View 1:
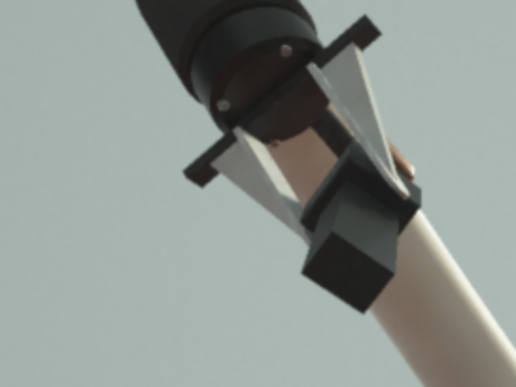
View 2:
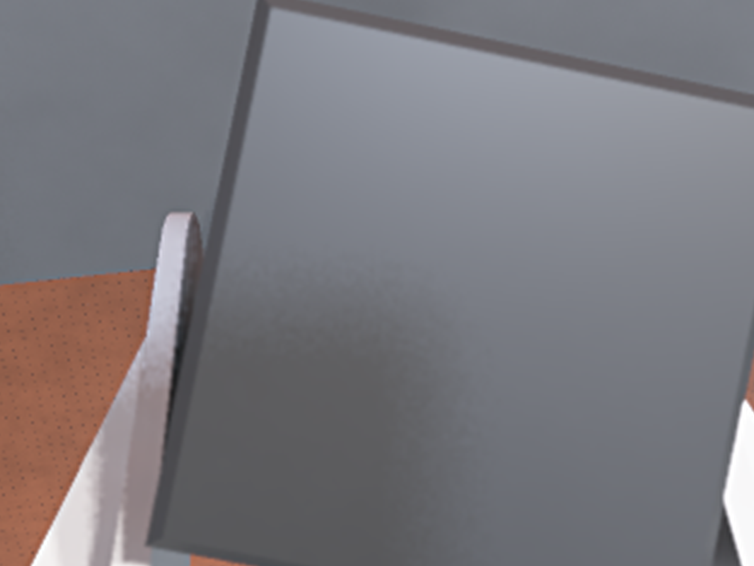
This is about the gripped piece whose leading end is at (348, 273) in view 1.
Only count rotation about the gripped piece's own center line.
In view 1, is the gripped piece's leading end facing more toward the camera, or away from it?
toward
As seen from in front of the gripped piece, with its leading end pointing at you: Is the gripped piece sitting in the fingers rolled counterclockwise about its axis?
yes
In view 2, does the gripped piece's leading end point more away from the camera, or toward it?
away
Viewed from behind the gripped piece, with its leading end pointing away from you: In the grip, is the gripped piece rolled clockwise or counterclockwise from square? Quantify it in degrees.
13° clockwise
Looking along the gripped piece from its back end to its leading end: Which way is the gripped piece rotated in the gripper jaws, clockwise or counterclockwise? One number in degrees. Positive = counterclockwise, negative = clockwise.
-13
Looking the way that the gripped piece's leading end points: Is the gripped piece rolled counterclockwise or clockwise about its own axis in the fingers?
clockwise
